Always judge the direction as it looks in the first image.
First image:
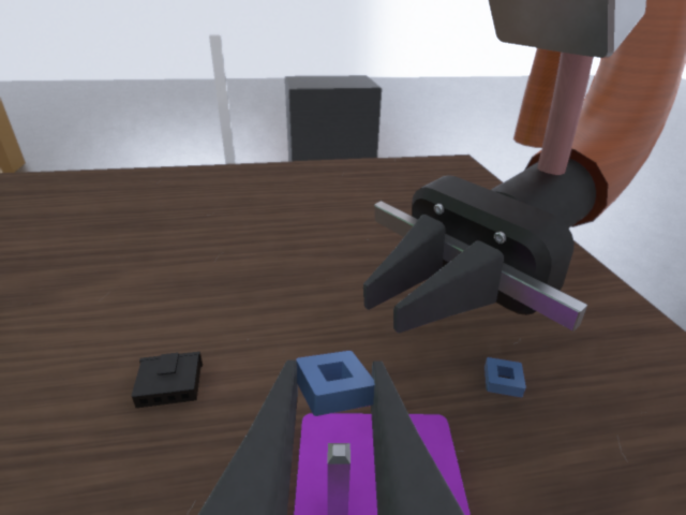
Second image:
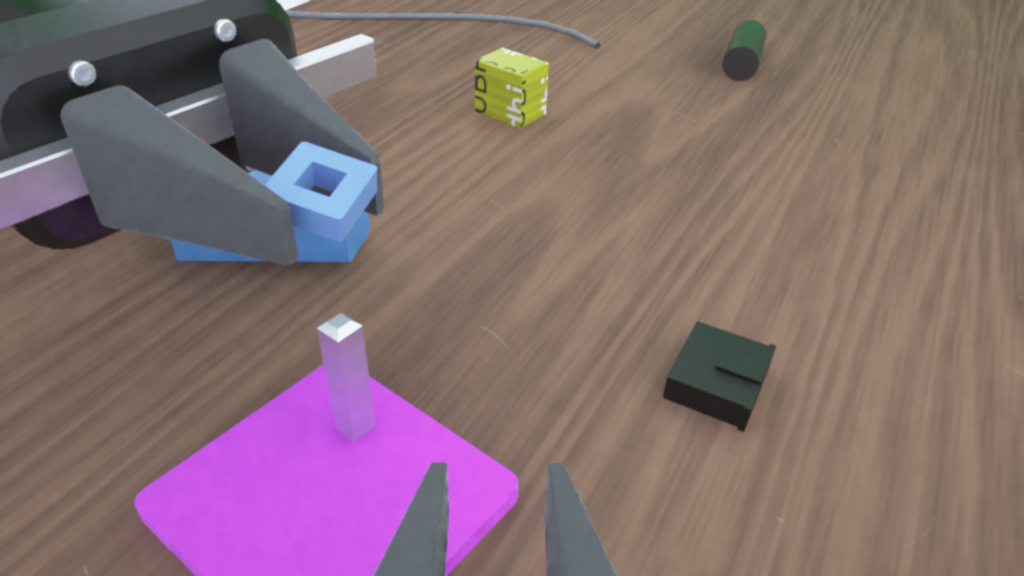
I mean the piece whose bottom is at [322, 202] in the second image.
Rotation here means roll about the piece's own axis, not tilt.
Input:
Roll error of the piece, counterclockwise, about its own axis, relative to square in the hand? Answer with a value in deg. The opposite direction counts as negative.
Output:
22.2
